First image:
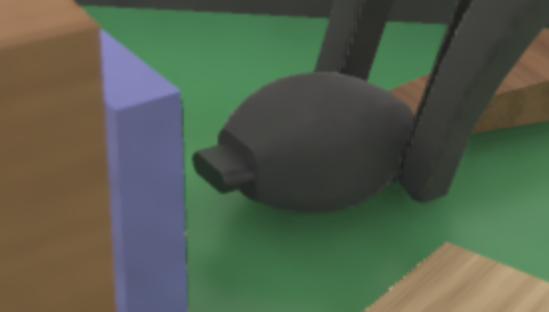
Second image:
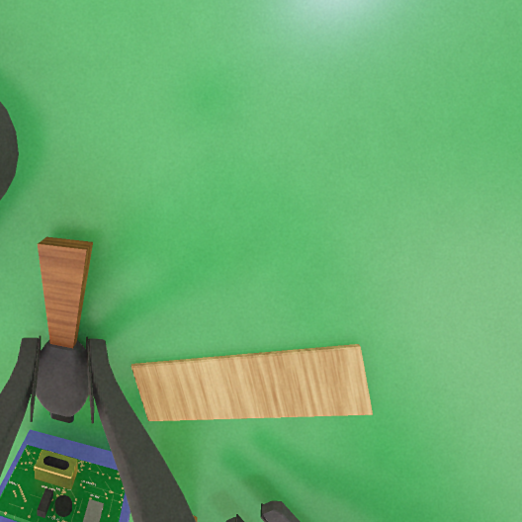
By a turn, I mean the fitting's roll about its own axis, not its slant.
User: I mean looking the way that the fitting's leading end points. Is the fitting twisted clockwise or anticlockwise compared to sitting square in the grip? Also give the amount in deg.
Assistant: Clockwise, 18°
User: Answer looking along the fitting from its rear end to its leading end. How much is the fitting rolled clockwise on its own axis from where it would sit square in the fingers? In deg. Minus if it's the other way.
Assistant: 18
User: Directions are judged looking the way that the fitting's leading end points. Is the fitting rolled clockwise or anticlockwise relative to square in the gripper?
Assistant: Clockwise
